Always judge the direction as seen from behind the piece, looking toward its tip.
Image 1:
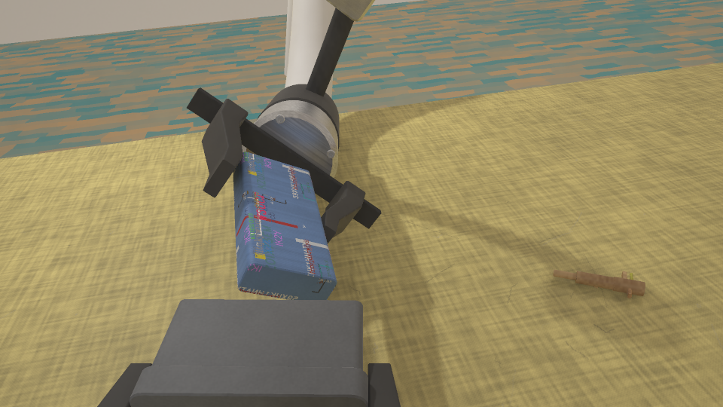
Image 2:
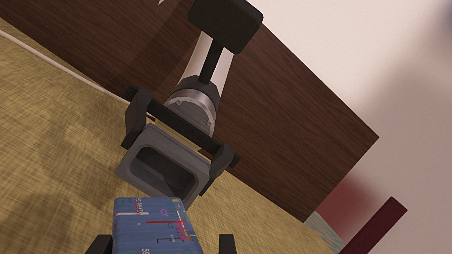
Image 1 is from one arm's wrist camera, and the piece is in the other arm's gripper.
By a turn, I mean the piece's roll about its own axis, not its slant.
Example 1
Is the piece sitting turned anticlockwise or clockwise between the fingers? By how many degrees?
clockwise, 10°
